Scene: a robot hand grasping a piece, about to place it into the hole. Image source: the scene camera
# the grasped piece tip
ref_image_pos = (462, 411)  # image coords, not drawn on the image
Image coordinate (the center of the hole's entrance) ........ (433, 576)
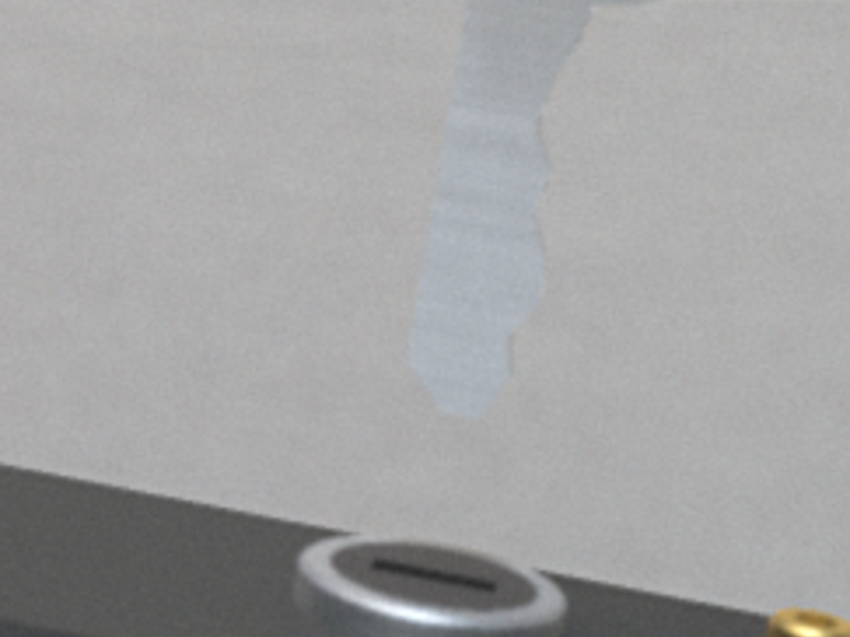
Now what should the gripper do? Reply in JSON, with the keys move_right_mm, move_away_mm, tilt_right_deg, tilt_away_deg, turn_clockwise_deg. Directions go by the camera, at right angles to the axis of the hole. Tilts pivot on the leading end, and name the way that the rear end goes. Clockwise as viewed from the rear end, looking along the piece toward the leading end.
{"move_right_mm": 0.0, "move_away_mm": 0.0, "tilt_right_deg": 0, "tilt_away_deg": 0, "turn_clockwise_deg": 0}
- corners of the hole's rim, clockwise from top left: (374, 559), (497, 583), (493, 593), (369, 569)
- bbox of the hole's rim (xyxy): [369, 559, 497, 593]
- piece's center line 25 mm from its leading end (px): (529, 34)
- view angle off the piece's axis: 76.7 degrees
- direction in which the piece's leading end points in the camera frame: [-0.15, 0.94, 0.31]
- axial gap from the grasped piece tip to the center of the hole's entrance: 11.5 mm
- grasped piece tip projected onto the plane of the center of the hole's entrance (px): (433, 576)
